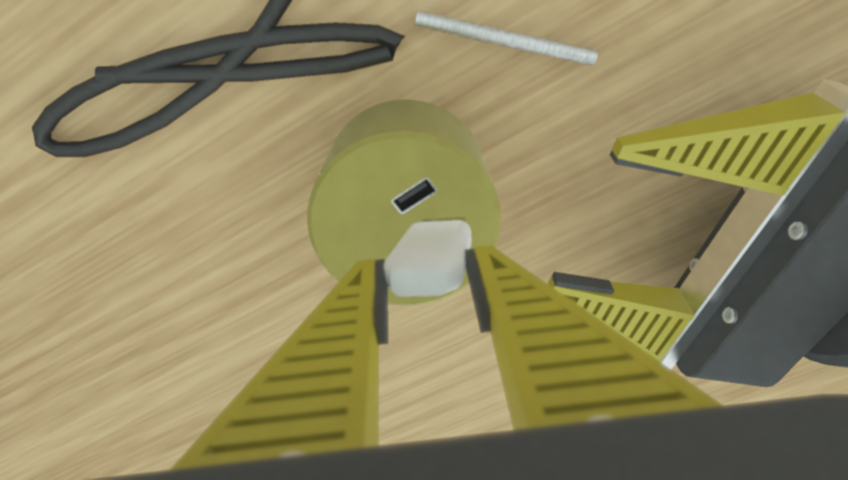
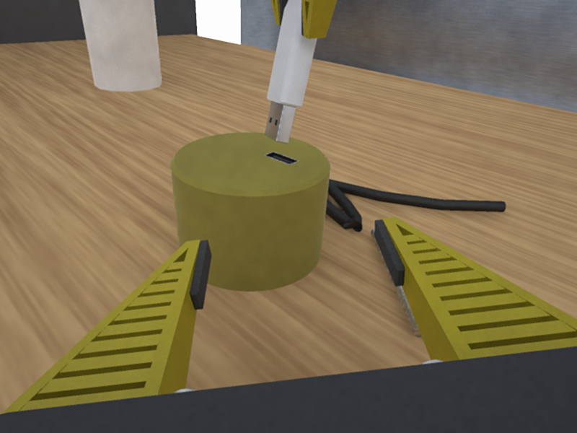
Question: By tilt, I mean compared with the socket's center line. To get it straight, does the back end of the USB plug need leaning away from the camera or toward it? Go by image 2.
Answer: Toward the camera
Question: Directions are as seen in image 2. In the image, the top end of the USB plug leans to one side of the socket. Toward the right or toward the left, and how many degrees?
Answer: Toward the right, 10°
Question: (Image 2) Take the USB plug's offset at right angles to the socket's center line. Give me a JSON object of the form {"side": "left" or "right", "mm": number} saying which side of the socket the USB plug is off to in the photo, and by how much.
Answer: {"side": "left", "mm": 2.1}
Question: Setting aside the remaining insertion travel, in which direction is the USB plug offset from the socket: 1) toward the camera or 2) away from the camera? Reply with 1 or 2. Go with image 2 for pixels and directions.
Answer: 1
